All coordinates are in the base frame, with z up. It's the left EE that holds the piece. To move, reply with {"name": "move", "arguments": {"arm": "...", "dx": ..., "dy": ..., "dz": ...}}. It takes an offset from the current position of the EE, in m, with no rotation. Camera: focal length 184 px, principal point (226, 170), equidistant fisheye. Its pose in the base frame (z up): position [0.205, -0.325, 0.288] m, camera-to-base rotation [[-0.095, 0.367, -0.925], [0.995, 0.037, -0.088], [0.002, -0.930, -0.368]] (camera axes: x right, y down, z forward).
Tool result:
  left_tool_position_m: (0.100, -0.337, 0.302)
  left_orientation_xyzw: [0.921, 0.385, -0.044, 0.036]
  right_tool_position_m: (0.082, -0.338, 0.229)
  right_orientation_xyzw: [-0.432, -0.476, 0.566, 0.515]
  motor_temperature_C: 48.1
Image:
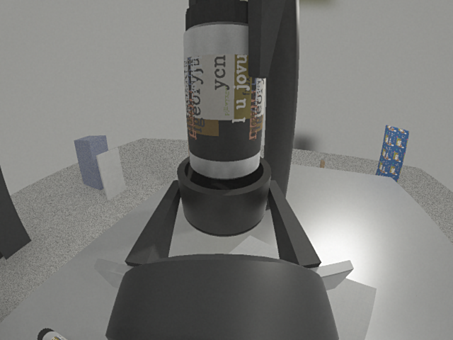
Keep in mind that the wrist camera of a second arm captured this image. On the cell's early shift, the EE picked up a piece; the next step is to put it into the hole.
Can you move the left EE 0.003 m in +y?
{"name": "move", "arguments": {"arm": "left", "dx": 0.000, "dy": 0.003, "dz": 0.000}}
